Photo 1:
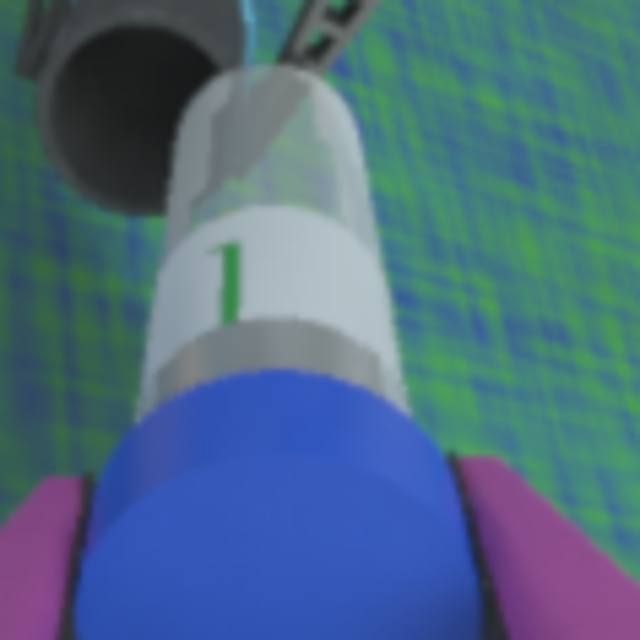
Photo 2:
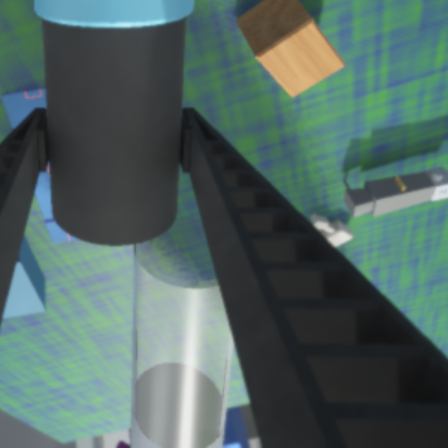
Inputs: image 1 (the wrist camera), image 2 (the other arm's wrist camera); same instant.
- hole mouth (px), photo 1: (141, 117)
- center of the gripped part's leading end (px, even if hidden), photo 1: (268, 153)
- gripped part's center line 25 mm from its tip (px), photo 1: (269, 213)
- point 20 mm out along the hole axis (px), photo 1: (133, 157)
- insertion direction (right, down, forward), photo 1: [-0.01, -0.51, 0.86]
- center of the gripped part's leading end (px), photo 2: (187, 246)
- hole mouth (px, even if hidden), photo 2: (114, 207)
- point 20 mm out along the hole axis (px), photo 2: (114, 268)
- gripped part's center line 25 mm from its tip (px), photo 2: (182, 319)
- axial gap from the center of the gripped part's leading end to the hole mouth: 0.0079 m
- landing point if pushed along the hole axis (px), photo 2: (188, 220)
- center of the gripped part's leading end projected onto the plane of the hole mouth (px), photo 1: (267, 137)
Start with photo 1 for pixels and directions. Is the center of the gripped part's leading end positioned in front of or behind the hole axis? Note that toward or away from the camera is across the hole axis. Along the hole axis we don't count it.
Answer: behind
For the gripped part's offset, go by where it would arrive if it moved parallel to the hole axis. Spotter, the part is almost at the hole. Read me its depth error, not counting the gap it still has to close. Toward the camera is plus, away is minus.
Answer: -1.6 mm
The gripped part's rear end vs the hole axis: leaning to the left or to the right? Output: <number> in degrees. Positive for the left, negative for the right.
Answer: 1
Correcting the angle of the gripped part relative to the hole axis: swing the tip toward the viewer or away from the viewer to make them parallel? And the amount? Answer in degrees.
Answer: 1° away
